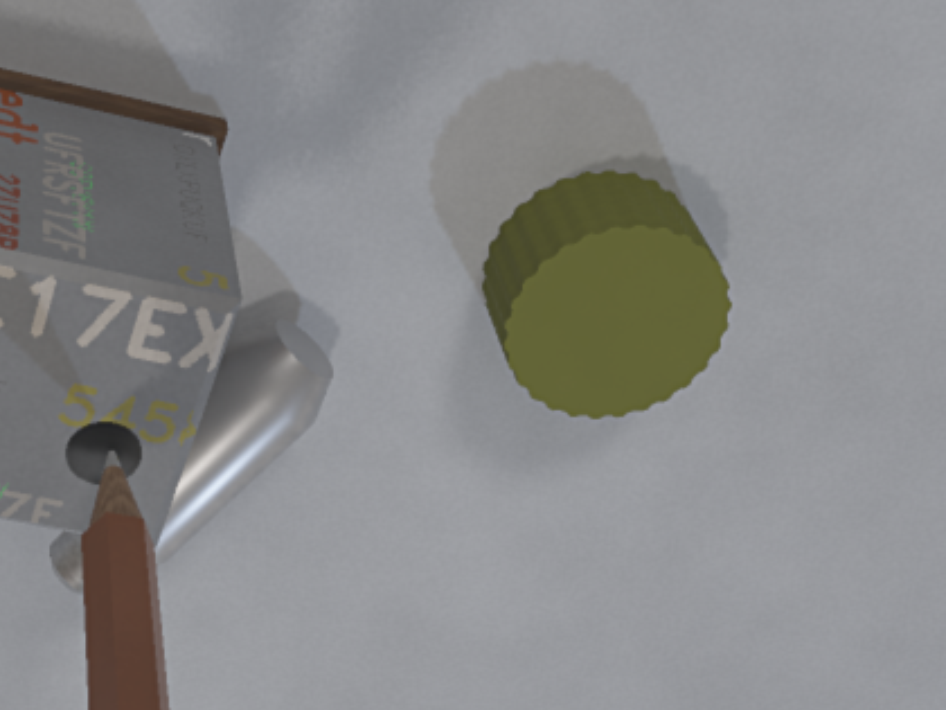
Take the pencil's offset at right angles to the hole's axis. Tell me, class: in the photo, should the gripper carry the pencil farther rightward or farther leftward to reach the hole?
It should carry it farther leftward.
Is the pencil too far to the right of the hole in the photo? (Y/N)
Y
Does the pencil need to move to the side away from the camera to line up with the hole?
Yes
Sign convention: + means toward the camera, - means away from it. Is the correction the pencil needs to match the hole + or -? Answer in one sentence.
The correction is -.
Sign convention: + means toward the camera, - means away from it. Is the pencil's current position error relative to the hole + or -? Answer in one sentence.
The error is +.
